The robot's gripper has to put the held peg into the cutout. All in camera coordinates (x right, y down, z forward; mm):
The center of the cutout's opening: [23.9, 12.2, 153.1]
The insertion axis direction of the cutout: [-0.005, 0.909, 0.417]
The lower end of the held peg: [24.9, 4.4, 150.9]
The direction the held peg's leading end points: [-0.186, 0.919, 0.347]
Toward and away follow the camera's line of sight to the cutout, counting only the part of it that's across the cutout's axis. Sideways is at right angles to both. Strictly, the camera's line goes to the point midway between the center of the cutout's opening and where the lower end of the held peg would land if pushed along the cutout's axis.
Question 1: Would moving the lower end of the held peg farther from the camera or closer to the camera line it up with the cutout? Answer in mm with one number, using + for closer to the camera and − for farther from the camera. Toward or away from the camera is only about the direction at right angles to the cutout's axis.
1.4

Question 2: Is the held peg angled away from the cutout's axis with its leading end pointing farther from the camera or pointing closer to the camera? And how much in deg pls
Closer, 6 deg

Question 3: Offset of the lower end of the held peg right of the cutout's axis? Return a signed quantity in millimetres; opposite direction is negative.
0.7

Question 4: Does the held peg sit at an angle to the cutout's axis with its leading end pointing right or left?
Left
